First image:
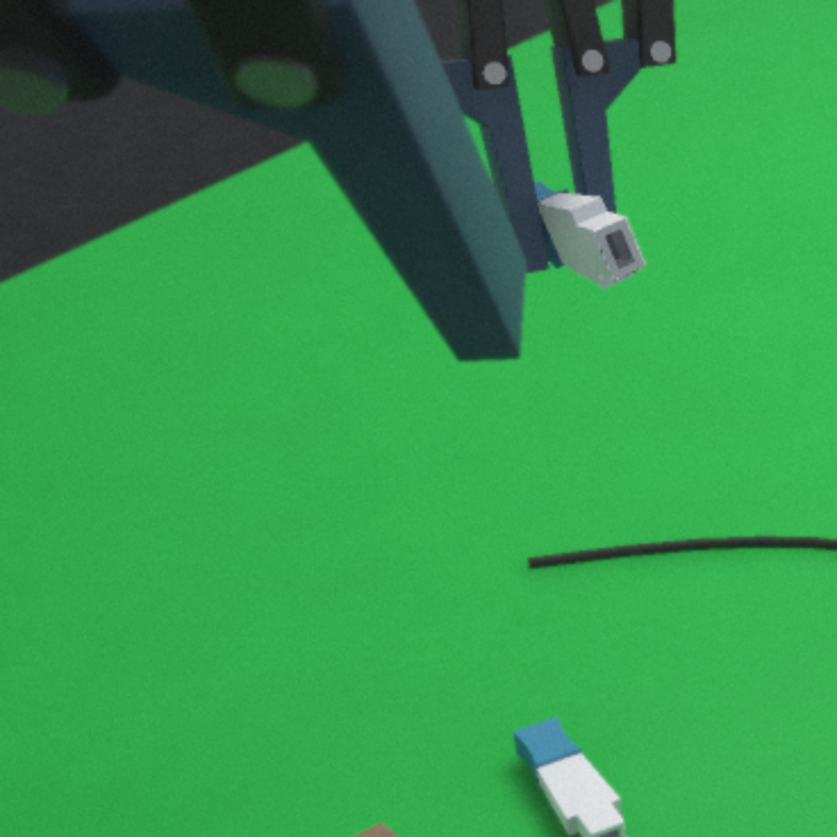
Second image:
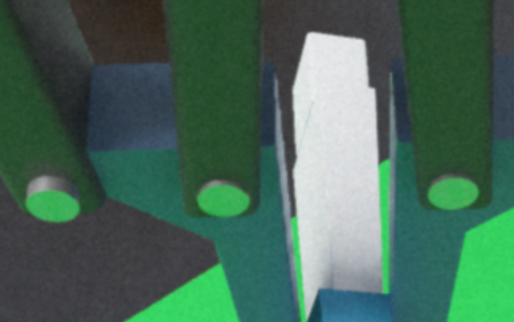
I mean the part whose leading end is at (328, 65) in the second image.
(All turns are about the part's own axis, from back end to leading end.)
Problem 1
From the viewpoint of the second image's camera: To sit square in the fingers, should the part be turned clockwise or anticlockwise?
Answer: anticlockwise
